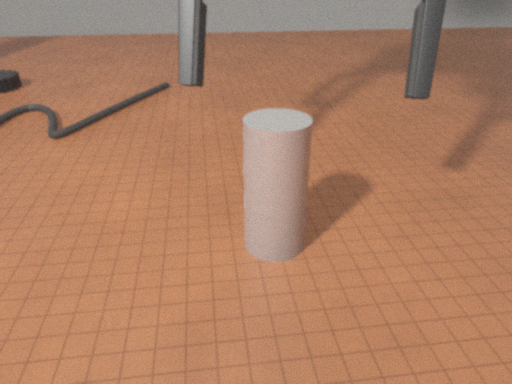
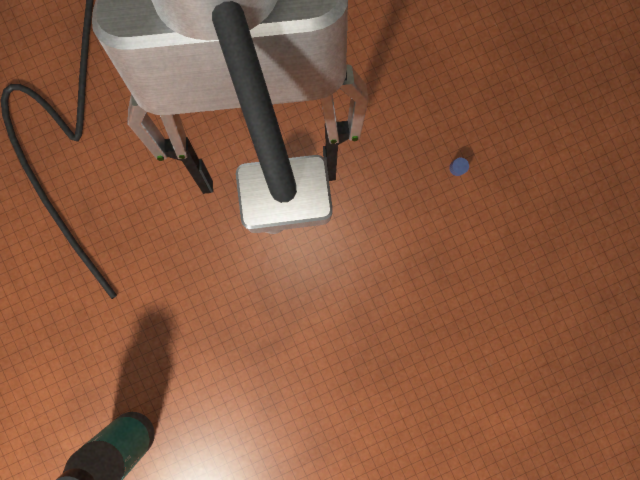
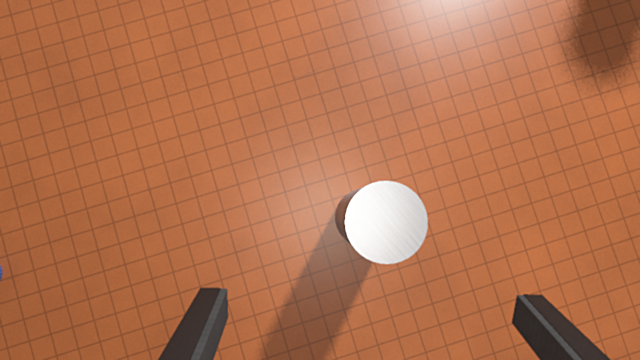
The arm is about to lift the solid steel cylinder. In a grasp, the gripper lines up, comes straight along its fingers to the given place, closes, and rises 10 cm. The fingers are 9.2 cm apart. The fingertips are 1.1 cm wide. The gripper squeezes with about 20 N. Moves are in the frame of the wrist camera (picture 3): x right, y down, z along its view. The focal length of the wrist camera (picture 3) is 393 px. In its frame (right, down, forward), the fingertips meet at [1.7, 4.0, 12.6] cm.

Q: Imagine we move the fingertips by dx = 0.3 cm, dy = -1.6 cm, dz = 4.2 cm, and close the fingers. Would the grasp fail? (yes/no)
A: no

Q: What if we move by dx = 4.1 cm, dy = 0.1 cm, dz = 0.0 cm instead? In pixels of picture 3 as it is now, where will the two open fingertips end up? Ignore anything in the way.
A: [355, 304] and [639, 310]

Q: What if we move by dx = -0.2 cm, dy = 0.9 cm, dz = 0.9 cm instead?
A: [229, 321] and [495, 326]

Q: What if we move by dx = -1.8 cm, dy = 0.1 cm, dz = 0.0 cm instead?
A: [172, 304] and [458, 310]
